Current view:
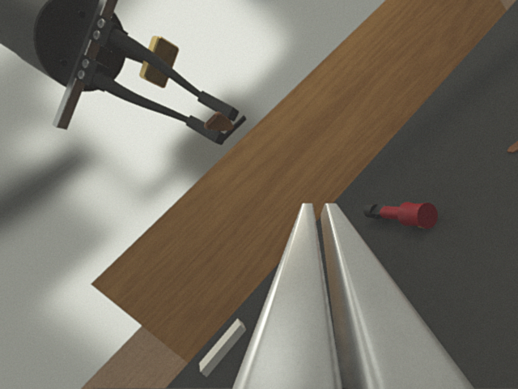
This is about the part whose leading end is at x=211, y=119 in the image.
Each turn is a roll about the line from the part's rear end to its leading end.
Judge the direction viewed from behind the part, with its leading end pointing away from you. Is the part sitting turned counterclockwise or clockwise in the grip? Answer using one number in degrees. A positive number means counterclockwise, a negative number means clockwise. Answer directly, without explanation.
+18

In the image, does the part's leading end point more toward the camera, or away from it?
Toward

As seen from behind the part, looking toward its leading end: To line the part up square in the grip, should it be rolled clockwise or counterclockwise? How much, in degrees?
18 degrees clockwise

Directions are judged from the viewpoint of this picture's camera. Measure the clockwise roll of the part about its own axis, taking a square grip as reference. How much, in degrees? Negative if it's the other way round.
+18
